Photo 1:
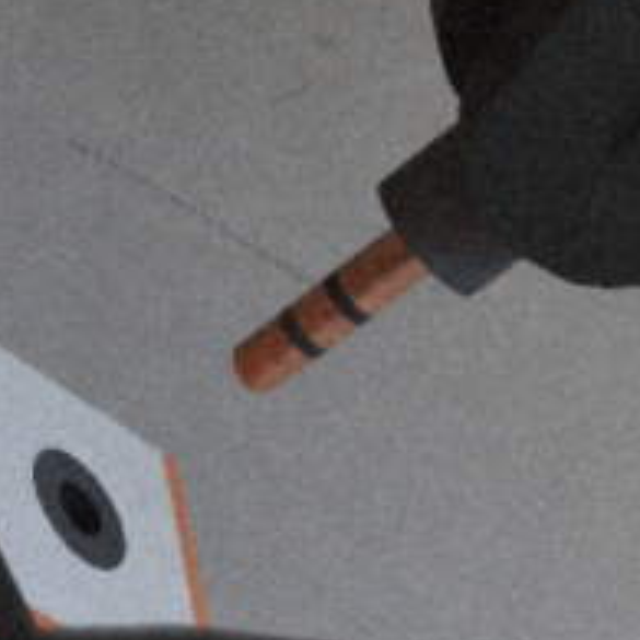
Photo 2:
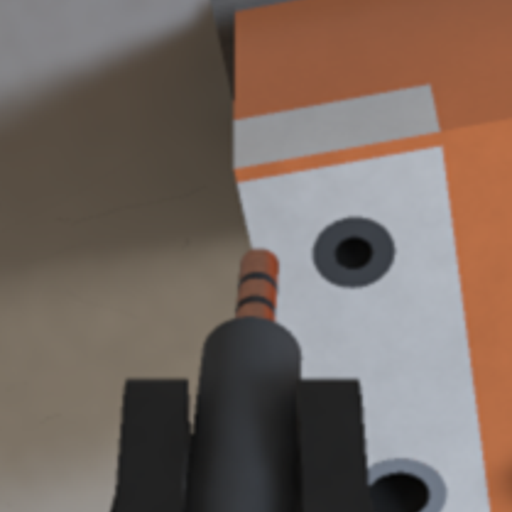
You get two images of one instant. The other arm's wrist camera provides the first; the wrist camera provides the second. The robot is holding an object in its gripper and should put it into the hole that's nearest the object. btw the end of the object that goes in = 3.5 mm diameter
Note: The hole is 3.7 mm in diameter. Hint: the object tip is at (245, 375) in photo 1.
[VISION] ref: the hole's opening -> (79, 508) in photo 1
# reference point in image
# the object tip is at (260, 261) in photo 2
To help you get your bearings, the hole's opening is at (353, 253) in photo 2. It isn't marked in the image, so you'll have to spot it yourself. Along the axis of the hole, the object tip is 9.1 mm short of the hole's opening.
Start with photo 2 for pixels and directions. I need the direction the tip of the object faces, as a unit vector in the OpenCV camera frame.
[0.06, -0.67, 0.74]
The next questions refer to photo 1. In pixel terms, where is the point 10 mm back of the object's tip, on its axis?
(373, 278)
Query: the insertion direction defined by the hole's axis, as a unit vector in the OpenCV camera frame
[-0.70, 0.54, 0.47]
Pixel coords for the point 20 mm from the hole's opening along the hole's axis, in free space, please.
(354, 332)
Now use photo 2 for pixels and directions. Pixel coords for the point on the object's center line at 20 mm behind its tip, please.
(247, 402)
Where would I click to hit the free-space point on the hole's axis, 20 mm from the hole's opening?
(366, 374)
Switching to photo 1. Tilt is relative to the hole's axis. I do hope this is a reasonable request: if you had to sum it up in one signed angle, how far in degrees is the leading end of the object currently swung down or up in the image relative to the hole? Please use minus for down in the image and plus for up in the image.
-4°
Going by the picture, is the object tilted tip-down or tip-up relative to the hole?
tip-down
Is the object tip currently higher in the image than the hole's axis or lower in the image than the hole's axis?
higher
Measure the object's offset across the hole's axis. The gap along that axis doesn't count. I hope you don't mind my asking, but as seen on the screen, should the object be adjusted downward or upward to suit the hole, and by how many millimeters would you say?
Downward, 1.3 mm
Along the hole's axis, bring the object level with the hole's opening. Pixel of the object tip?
(132, 449)
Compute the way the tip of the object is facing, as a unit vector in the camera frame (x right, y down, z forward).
[-0.67, 0.60, 0.43]
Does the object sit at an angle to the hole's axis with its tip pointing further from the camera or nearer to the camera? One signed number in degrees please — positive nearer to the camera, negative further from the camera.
1
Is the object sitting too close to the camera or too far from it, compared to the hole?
Too far
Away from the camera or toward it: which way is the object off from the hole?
away
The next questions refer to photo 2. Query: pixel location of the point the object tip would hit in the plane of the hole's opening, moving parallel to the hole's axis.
(259, 210)
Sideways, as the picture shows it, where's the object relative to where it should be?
Too far left
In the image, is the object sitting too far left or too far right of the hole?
Left
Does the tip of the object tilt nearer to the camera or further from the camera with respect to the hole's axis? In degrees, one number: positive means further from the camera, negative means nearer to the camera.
-2
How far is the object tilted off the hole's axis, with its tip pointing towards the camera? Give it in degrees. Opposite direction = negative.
2
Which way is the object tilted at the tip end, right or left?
Right
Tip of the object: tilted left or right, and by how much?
Right by 4°
